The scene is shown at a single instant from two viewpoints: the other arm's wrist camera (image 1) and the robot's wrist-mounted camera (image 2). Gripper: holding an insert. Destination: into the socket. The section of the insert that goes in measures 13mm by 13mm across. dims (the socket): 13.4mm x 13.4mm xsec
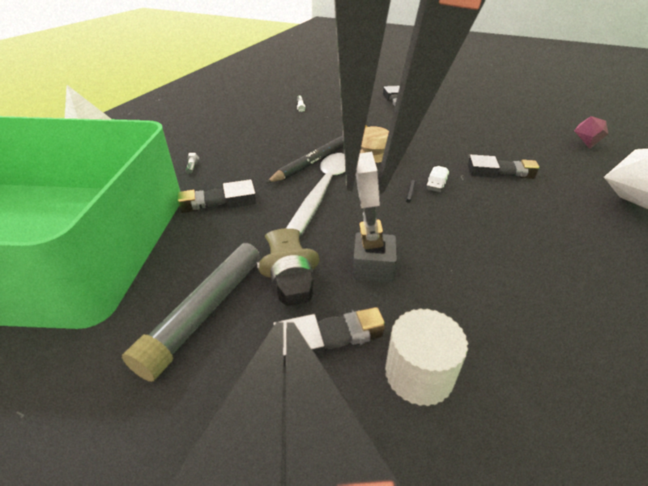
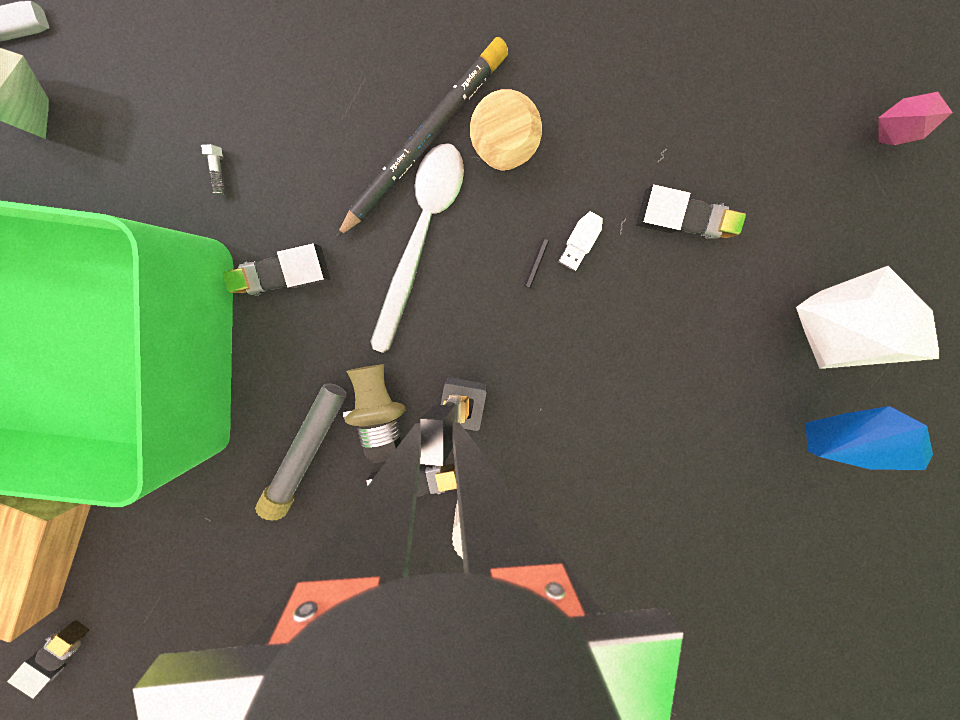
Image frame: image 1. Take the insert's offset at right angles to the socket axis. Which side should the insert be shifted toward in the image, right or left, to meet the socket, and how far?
Right, 2.2 mm
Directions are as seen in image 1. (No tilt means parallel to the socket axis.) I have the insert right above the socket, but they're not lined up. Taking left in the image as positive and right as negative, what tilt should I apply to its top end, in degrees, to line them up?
-8.3°
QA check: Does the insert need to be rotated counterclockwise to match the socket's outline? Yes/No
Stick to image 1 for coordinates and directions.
No
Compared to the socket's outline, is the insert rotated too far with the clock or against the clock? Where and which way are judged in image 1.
against
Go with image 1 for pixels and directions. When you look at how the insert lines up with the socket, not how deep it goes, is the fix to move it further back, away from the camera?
No
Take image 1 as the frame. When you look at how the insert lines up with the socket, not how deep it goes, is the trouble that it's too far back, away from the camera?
Yes
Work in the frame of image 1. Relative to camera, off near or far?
Far
